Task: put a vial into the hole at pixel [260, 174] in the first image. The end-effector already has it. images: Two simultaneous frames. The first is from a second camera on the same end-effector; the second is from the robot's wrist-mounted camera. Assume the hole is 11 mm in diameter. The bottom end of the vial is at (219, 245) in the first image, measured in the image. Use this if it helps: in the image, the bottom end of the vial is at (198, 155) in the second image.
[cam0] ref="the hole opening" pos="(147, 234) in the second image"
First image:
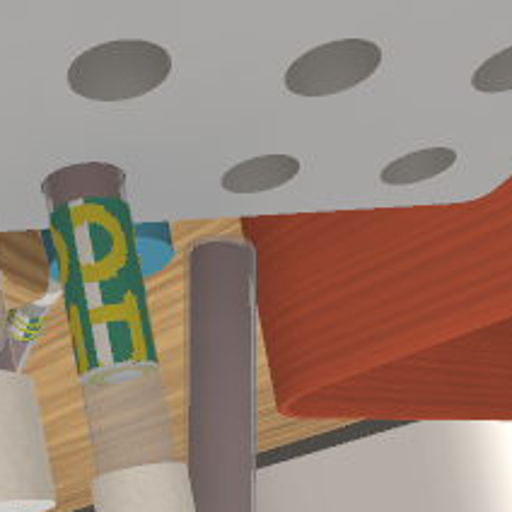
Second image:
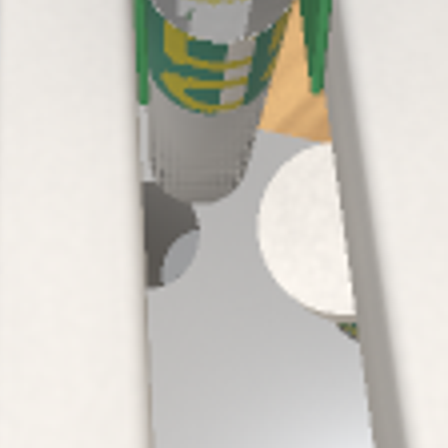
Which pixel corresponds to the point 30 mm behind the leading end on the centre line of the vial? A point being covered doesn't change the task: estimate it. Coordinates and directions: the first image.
(219, 455)
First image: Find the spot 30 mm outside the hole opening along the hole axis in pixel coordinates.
(302, 389)
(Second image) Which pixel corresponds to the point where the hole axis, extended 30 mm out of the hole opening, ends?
(81, 189)
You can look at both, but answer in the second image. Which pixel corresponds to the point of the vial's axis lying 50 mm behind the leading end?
(215, 17)
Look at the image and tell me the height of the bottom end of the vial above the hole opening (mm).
6 mm
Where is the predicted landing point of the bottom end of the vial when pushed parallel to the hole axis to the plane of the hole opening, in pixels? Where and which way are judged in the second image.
(207, 165)
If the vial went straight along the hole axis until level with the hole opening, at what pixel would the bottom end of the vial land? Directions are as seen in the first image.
(211, 204)
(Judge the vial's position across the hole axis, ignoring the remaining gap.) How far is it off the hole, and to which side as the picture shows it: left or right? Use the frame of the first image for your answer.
7 mm to the left
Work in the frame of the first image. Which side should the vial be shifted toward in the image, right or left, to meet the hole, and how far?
Right, 7 mm
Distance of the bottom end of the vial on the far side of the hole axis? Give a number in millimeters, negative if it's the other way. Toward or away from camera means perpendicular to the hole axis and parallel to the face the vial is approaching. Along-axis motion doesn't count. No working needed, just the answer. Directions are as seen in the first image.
6
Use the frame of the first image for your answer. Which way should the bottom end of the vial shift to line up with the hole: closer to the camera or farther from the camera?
closer
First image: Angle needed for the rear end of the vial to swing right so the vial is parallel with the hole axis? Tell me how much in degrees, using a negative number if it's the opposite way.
11
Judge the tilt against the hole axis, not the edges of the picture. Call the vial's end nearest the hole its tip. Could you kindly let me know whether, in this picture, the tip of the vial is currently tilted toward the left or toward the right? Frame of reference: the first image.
The tip is tilted toward the right.
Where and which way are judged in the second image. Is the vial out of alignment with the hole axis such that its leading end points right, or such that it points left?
left
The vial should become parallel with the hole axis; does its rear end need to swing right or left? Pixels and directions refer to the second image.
left
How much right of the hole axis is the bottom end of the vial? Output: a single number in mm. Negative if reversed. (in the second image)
6
